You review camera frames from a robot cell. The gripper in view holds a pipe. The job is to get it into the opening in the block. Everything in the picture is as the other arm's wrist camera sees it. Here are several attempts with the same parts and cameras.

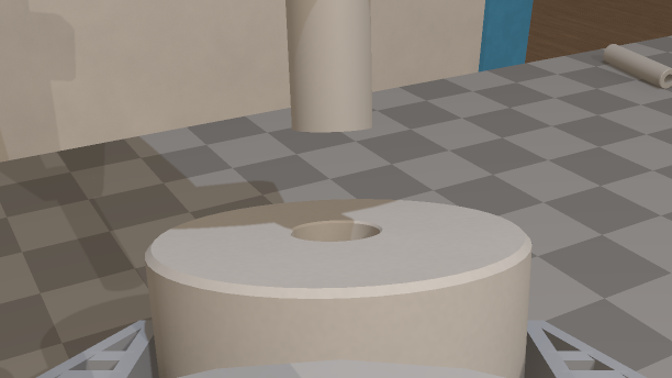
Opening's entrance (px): (335, 230)

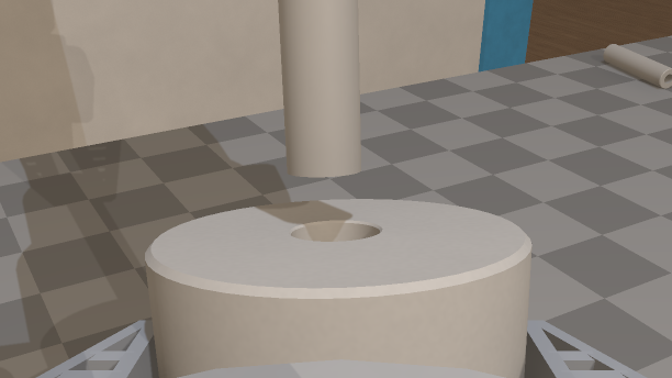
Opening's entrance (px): (335, 230)

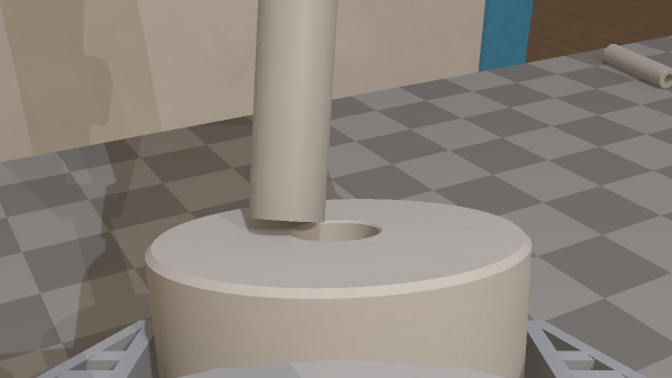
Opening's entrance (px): (335, 230)

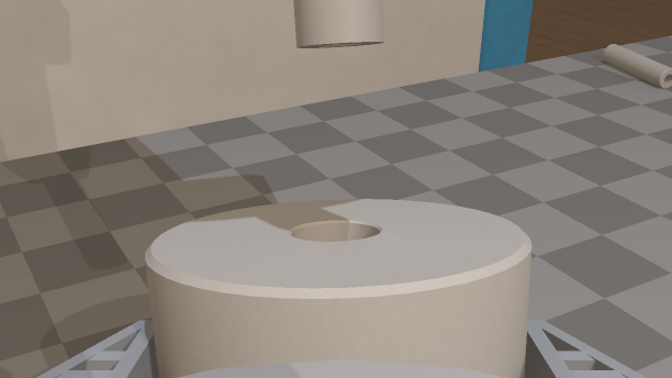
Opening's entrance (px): (335, 230)

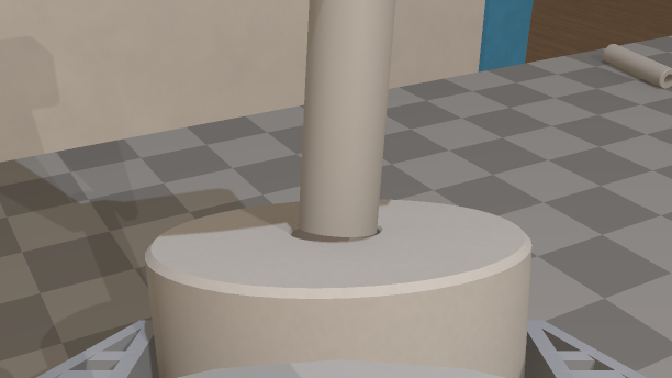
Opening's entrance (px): (335, 230)

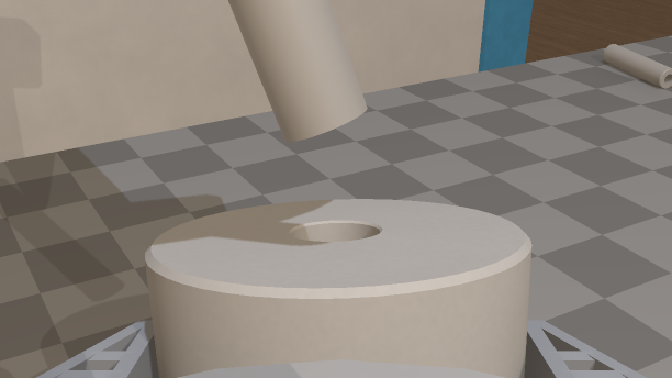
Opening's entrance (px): (335, 230)

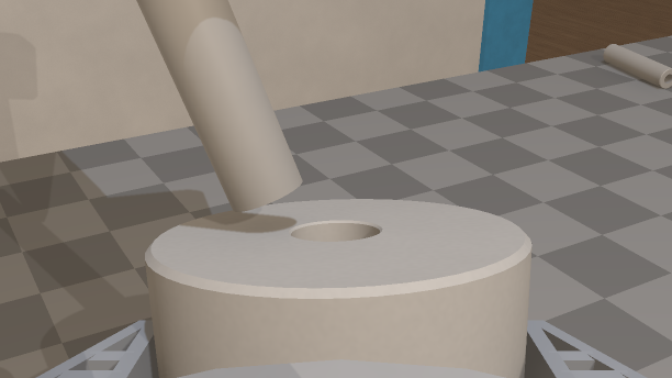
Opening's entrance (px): (335, 230)

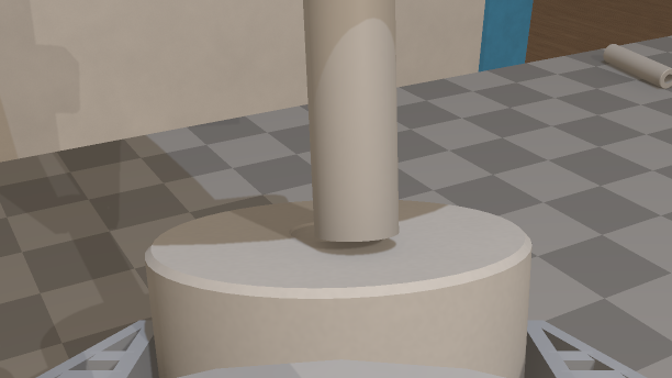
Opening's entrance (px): (335, 230)
